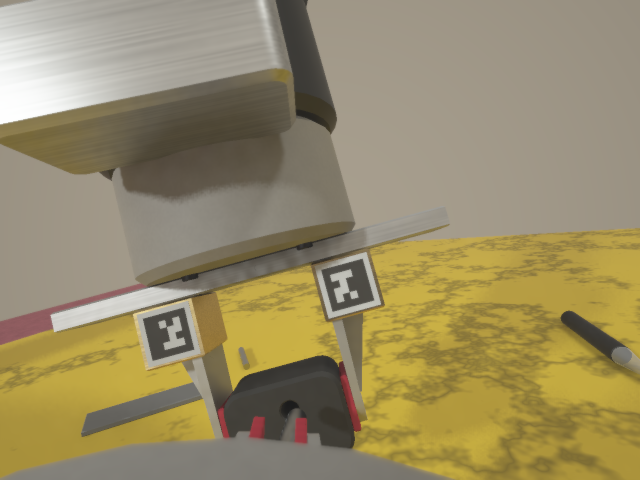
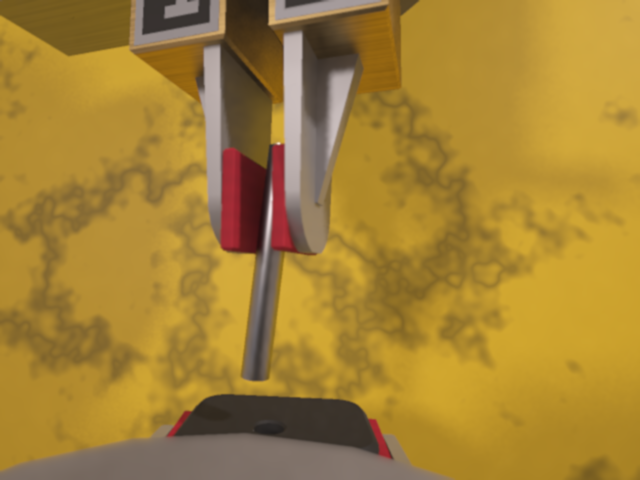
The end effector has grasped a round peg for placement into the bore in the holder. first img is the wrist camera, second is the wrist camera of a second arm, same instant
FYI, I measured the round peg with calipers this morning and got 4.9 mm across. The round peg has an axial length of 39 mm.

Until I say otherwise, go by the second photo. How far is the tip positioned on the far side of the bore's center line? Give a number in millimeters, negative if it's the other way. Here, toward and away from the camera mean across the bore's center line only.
-0.8
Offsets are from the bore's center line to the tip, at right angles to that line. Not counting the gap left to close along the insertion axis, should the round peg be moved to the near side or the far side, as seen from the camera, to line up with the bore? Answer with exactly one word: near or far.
far
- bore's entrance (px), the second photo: [269, 426]
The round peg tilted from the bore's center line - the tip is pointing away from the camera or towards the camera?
away
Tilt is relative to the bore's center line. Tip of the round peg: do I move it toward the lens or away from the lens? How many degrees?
Toward the lens, 2°
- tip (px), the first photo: [296, 418]
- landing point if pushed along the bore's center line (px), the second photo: [251, 428]
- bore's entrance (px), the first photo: [290, 410]
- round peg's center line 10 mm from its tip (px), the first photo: [291, 437]
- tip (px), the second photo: [255, 376]
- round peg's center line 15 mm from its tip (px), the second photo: [266, 287]
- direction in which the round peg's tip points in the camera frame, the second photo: [-0.12, 0.99, -0.04]
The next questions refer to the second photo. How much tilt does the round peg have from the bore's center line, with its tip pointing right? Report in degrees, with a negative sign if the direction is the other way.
-3
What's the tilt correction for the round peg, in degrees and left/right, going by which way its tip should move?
3° right
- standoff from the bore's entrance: 8.6 mm
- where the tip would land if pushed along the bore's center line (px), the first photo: [299, 404]
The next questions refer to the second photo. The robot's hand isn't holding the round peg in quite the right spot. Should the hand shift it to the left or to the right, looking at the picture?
It should shift it to the right.
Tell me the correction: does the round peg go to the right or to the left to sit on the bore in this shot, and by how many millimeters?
To the right, 2.9 millimeters
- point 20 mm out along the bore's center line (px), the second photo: [277, 308]
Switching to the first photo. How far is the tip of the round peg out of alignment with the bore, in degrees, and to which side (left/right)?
4 degrees, right
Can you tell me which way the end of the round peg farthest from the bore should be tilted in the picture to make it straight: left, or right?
Right
